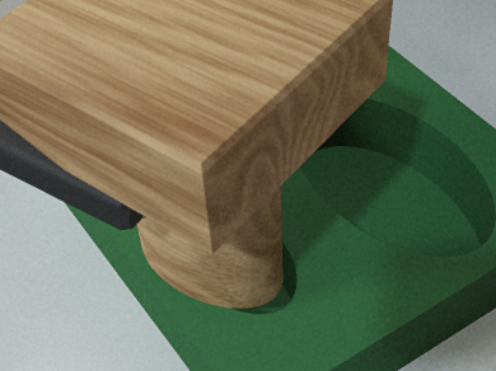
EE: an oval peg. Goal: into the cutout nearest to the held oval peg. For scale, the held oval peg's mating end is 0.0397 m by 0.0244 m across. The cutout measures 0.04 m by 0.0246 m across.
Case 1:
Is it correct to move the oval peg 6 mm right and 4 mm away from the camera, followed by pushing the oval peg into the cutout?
No. Turn the oval peg 19.0° clockwise, as seen from its top. Then make that move, and guide it straight in.
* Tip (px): [210, 257]
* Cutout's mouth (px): [235, 253]
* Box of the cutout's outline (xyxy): [177, 201, 296, 311]
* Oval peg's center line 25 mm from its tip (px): [201, 186]
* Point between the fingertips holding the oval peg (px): [224, 123]
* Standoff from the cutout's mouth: 4 mm
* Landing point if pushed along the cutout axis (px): [212, 267]
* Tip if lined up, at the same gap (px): [234, 243]
